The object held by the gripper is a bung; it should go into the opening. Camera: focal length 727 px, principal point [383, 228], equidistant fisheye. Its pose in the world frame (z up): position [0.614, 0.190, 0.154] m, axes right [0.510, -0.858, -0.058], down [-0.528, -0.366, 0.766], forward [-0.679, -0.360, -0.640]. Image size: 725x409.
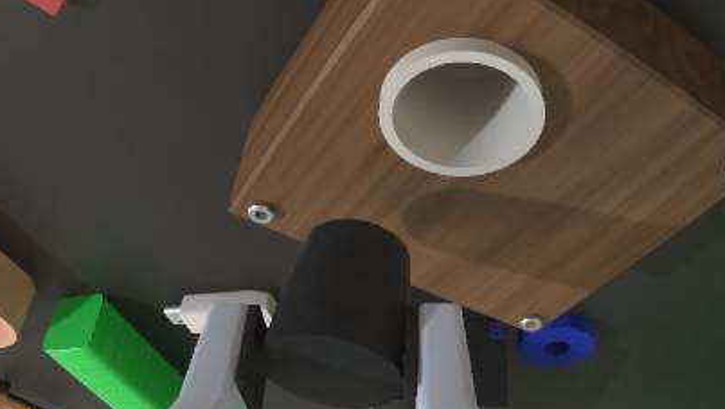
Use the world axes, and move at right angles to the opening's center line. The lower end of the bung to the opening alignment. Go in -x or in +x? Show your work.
Move right ≈ 16.7 mm, along [0.50, -0.86, 0.00]
Move away from the camera ≈ -25.3 mm, along [-0.86, -0.50, 0.00]
x: 16.7 × 0.5 + -25.3 × -0.86 = 30.1 mm
=> +x

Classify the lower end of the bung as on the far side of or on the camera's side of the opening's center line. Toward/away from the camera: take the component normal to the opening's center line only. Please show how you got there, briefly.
Leading end at [357, 254], opening at [462, 118]
Gap along the axis ≈ 9.2 mm
Pushed straight in, it lands at [361, 215]
Its miss has a component of 102.0 px away from the camera
Scale that way ≈ 4.04 px/mm
Offset = 102.0 / 4.04 = 25.2 mm
=> far side

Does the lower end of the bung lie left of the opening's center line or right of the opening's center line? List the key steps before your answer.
Leading end at [357, 254], opening at [462, 118]
Gap along the axis ≈ 9.2 mm
Pushed straight in, it lands at [361, 215]
Its miss has a component of 95.9 px left
Scale that way ≈ 5.76 px/mm
Offset = 95.9 / 5.76 = 16.6 mm
=> left

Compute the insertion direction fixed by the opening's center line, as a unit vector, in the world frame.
[0.00, 0.00, -1.00]

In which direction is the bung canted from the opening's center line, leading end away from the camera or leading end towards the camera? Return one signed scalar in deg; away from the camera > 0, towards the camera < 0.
0

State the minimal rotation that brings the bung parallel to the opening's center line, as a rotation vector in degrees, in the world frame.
[5, 3, 0]

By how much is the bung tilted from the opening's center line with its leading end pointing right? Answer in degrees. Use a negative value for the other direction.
+6

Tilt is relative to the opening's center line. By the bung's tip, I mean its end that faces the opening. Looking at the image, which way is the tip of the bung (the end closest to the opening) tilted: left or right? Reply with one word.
right

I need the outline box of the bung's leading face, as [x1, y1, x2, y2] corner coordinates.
[305, 219, 410, 286]

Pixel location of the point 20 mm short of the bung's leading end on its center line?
[335, 349]

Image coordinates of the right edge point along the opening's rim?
[531, 122]

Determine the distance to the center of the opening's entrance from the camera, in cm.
11.8 cm

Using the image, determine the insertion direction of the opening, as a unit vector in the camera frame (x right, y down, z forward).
[0.06, -0.77, 0.64]

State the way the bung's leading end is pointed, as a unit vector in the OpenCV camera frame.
[0.15, -0.75, 0.64]

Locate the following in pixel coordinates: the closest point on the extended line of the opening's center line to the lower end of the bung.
[463, 158]
